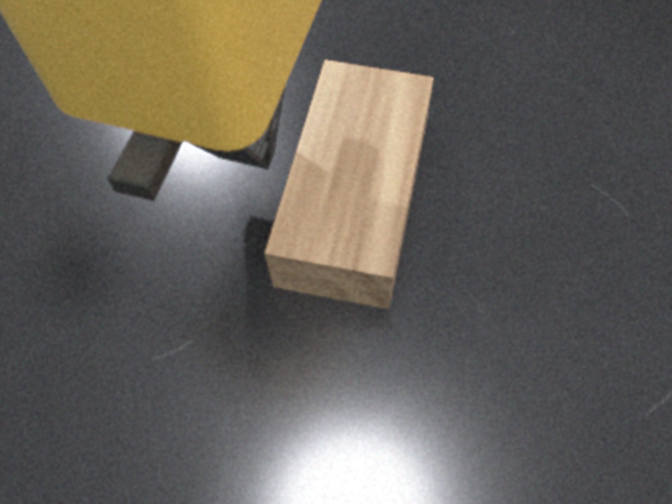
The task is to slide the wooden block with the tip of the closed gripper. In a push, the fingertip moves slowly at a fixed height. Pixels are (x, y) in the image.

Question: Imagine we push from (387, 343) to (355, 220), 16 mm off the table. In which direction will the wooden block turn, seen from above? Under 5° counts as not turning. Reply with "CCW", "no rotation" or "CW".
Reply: no rotation
